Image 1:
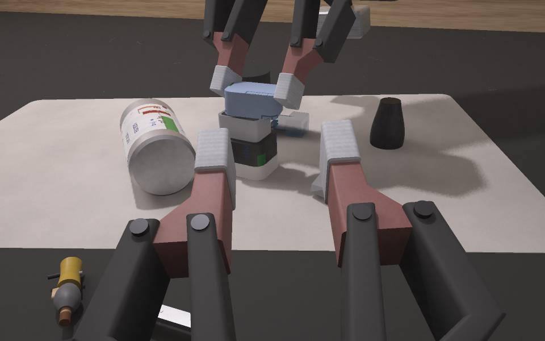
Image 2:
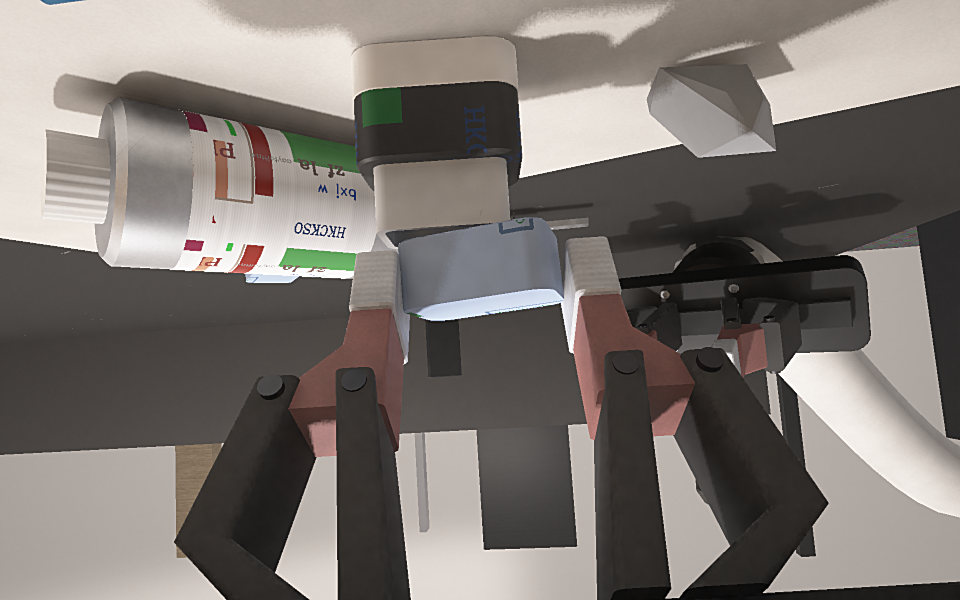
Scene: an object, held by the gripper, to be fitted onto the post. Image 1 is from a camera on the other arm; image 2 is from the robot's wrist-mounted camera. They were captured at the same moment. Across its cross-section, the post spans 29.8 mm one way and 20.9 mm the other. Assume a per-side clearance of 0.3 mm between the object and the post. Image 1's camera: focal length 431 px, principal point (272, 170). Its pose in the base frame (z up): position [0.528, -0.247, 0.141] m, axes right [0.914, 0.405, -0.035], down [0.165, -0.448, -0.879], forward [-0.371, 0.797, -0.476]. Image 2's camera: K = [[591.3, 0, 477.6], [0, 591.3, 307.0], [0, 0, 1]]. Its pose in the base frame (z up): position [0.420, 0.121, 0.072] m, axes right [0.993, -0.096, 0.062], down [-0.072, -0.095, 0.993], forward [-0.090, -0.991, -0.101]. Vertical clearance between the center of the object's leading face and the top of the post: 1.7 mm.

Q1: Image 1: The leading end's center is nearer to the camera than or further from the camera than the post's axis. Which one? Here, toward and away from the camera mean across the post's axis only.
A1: Nearer
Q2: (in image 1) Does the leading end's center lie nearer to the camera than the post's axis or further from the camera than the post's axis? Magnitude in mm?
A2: Nearer, 3.9 mm
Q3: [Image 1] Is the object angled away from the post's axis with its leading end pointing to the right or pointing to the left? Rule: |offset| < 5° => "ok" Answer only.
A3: ok
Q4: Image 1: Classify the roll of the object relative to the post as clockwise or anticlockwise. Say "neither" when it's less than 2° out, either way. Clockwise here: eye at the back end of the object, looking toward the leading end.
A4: Anticlockwise
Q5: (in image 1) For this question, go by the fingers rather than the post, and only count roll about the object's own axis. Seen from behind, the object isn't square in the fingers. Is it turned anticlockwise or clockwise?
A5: anticlockwise
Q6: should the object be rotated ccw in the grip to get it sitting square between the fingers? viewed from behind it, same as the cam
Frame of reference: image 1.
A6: no
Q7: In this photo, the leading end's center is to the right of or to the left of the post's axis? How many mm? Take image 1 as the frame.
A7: Right, 6.7 mm
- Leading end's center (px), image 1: (254, 111)
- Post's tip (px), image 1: (244, 112)
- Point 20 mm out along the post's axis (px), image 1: (242, 82)
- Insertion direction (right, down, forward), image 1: [0.04, 0.88, 0.48]
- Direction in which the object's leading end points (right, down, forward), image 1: [-0.03, 0.89, 0.45]
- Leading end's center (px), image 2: (479, 241)
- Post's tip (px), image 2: (445, 236)
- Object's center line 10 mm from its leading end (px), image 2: (484, 283)
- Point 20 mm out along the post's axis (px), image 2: (450, 321)
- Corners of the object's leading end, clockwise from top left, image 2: (390, 242), (541, 213), (559, 241), (430, 263)
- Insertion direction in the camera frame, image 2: [-0.06, -0.99, 0.10]
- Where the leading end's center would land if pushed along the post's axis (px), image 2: (478, 234)
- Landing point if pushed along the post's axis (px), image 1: (254, 114)
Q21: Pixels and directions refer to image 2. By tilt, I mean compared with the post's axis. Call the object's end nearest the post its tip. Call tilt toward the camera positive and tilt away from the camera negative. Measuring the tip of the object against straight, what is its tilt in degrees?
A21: -3.2°
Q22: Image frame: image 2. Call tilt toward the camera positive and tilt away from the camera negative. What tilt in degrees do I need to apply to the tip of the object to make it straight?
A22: +3.2°
